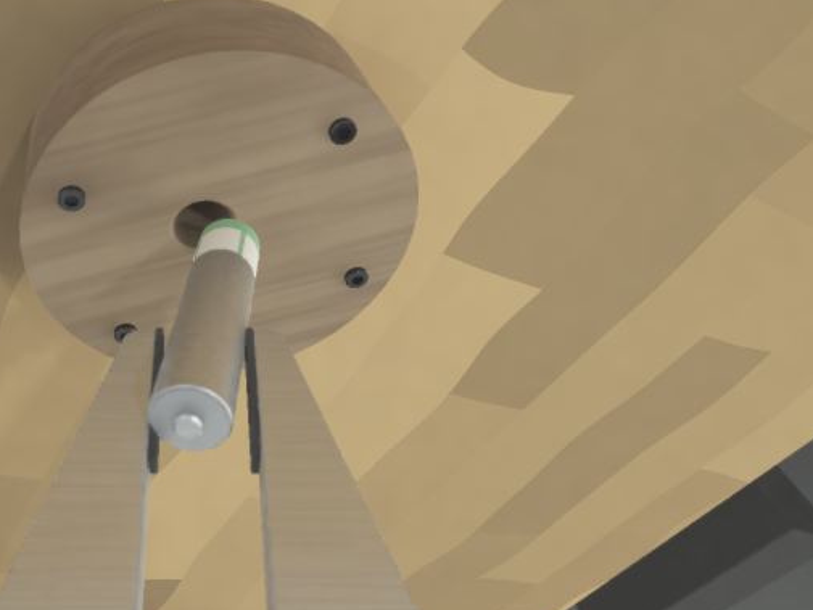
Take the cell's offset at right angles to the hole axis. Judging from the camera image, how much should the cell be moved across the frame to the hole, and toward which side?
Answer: 3.8 mm toward the left

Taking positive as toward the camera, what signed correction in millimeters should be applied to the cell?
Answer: -1.5 mm

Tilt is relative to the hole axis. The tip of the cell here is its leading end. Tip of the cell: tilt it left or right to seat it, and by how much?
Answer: Left by 13°

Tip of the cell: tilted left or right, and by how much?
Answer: Right by 13°

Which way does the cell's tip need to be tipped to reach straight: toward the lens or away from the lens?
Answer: Toward the lens, by 13°.

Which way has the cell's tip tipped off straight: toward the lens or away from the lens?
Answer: Away from the lens, by 13°.

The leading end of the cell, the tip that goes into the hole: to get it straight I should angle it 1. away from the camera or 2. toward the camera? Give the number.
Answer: 2
